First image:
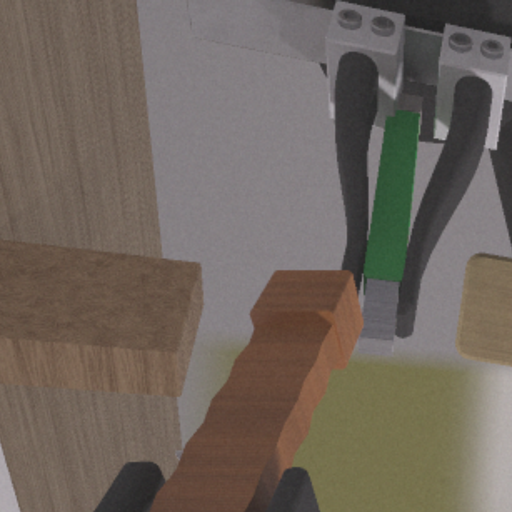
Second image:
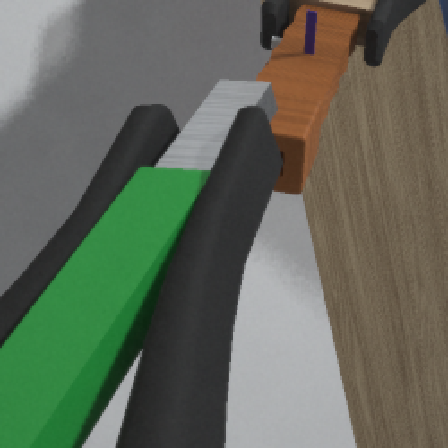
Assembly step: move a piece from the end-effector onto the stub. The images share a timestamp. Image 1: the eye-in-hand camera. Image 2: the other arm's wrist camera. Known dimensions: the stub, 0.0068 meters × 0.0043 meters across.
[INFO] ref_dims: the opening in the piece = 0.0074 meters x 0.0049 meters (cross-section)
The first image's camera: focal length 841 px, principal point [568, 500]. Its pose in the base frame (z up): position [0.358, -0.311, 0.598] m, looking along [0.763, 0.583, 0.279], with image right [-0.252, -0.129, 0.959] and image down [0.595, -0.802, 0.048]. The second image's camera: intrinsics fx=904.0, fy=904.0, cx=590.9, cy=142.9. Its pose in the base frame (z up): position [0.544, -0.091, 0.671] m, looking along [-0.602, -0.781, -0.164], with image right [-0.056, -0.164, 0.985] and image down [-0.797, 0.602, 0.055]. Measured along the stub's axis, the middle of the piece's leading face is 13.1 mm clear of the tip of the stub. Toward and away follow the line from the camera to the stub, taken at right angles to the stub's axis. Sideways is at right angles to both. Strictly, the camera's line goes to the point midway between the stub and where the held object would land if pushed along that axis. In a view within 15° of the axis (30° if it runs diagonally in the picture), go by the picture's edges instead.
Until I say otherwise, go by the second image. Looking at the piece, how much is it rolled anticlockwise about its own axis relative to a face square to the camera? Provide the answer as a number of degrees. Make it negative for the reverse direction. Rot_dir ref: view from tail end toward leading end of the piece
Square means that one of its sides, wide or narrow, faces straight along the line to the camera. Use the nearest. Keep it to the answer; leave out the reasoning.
-19

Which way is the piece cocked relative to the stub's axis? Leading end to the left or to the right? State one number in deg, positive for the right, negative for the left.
2

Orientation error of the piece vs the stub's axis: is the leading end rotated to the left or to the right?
Right
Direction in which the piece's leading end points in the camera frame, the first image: [0.06, -0.70, 0.71]

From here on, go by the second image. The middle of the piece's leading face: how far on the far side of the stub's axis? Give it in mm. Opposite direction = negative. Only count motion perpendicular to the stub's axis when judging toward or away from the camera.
23.0

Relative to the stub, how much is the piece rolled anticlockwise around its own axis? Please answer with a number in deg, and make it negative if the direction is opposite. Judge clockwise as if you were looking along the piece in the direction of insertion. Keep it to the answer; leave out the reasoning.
13
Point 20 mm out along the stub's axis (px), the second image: [301, 19]
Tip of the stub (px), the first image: [376, 346]
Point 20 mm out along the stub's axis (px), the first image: [367, 419]
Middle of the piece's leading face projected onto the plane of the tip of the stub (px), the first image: [329, 251]
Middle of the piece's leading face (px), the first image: [320, 298]
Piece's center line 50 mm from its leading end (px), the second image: [324, 34]
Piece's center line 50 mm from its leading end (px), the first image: [218, 500]

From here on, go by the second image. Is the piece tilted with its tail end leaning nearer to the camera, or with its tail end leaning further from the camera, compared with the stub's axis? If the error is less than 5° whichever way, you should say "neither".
Further

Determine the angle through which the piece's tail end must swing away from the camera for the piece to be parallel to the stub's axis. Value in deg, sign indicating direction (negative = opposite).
-10
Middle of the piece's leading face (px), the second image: [259, 161]
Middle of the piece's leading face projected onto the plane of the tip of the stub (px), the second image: [226, 216]
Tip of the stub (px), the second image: [249, 94]

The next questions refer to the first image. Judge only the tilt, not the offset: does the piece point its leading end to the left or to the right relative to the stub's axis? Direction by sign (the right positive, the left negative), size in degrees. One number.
9

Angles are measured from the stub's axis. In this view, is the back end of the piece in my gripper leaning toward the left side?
Yes

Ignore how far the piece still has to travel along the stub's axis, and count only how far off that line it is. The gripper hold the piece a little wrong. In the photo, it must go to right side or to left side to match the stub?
Right side
